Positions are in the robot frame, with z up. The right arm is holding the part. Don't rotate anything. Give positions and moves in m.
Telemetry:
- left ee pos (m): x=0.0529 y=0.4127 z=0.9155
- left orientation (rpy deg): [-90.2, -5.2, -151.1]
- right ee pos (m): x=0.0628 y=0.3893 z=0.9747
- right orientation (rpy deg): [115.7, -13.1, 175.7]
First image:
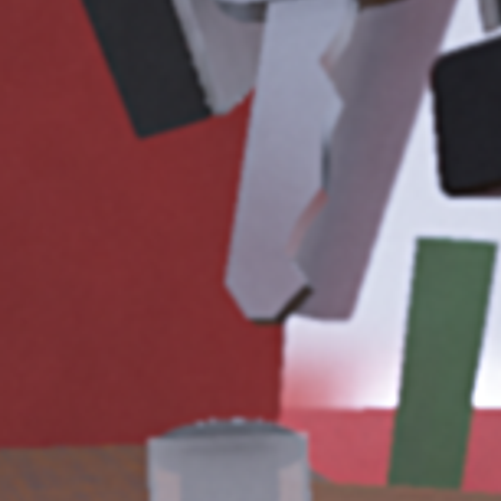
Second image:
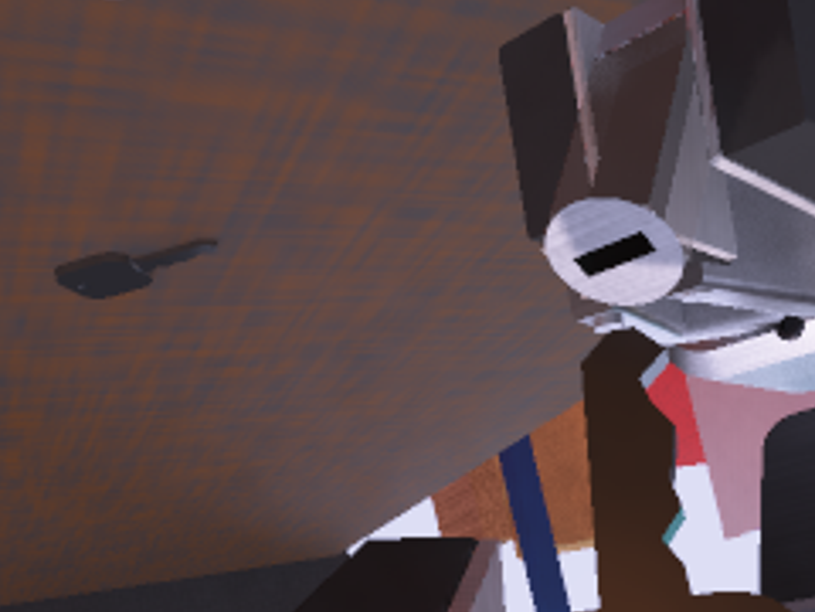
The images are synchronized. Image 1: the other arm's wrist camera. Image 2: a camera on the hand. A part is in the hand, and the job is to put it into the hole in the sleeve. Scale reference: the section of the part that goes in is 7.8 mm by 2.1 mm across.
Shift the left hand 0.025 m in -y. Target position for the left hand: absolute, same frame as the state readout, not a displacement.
x=0.0529 y=0.3877 z=0.9155
